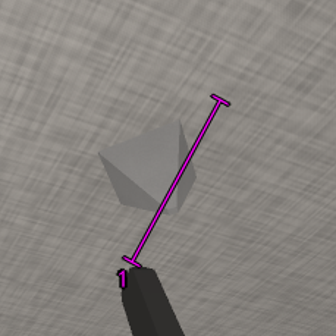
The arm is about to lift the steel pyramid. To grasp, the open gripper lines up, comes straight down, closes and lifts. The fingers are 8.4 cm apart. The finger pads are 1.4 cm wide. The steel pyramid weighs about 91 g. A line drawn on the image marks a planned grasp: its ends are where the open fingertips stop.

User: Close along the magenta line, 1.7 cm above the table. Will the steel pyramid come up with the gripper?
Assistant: No.
